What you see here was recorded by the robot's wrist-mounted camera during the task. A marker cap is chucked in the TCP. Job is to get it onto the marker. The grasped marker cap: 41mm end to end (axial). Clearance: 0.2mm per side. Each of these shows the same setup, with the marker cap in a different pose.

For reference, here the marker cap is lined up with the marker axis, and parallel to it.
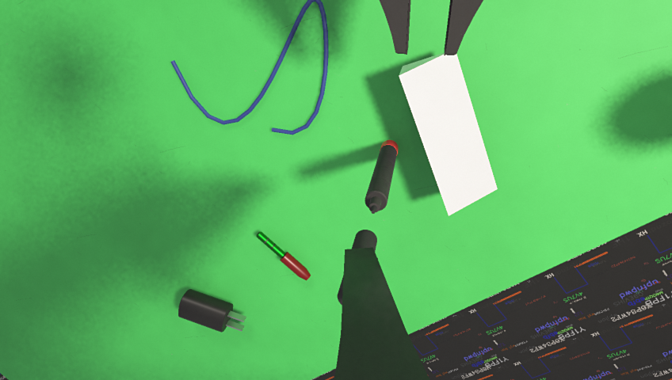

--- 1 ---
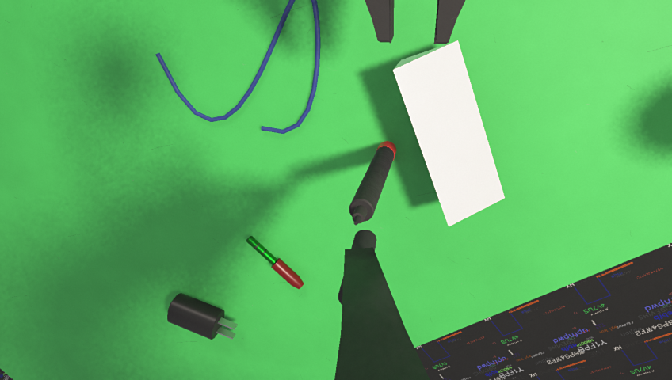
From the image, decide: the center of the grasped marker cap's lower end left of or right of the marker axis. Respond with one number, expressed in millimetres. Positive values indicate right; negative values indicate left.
6.6

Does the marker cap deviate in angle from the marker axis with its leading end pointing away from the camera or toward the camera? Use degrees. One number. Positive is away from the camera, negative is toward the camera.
1

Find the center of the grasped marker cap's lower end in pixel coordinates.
(365, 238)

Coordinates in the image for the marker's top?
(355, 223)

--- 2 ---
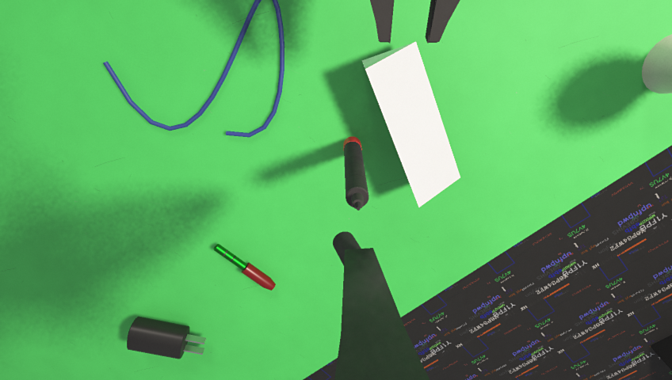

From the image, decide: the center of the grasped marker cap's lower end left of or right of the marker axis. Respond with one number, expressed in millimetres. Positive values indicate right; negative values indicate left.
-8.0

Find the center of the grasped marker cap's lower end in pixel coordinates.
(343, 241)

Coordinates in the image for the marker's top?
(358, 208)

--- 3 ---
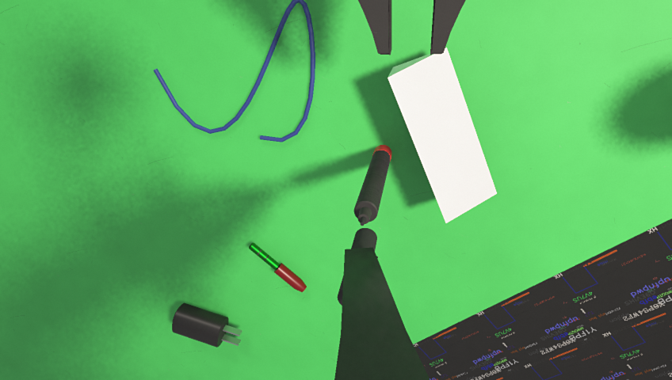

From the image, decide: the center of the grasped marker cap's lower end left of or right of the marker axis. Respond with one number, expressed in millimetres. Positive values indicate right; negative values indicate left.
3.4

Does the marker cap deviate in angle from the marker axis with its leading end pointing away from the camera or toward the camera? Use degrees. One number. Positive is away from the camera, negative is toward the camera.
-2

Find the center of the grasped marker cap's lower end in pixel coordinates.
(366, 237)

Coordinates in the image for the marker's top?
(362, 224)

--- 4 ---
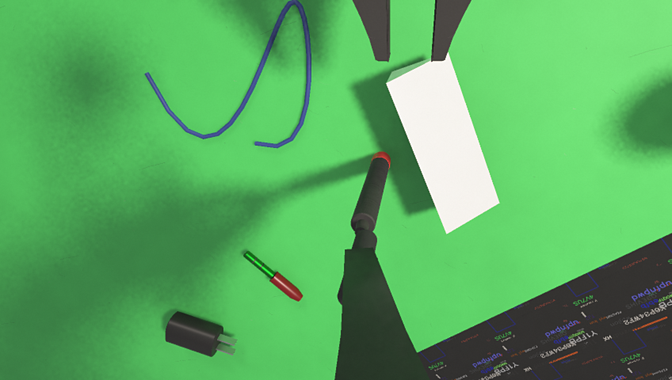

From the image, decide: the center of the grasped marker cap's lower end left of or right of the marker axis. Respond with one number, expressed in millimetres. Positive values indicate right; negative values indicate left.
3.3

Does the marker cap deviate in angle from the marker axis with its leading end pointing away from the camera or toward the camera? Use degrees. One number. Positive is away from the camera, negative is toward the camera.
0

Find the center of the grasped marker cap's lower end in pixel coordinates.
(366, 238)

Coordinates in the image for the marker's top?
(358, 238)

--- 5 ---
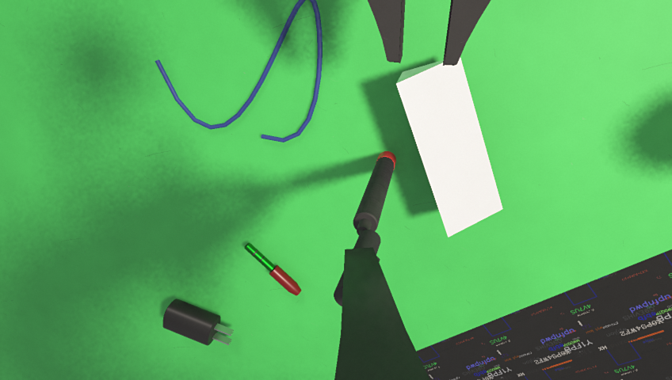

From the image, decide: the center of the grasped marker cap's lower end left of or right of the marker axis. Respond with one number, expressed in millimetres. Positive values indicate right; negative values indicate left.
4.2

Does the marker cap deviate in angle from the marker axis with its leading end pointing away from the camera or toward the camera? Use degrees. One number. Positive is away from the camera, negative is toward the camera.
-1

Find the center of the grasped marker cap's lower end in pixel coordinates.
(369, 239)

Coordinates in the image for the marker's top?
(360, 237)

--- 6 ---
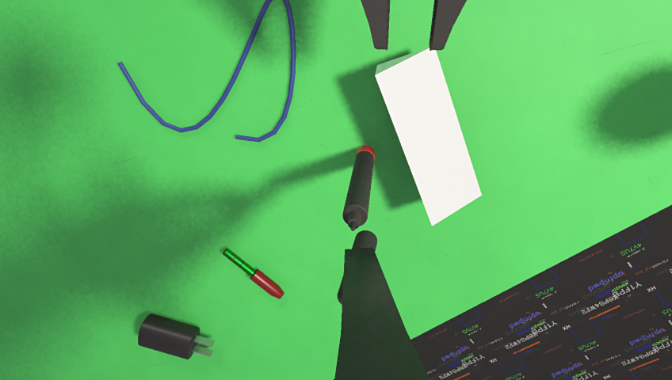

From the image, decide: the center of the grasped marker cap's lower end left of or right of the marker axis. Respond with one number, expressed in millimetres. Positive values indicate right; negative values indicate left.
6.7

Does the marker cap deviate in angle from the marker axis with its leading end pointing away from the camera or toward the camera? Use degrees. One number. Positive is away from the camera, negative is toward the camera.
0

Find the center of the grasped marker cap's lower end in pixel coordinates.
(366, 239)

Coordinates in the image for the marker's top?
(352, 229)

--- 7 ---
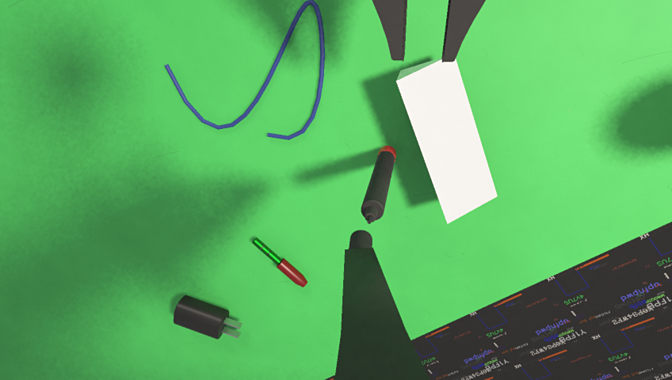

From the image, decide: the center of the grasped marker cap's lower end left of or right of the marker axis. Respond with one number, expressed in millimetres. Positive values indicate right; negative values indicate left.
-1.5

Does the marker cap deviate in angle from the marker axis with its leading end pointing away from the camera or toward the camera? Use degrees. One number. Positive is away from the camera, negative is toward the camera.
2

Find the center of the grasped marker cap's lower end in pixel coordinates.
(361, 239)

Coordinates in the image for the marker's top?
(369, 222)
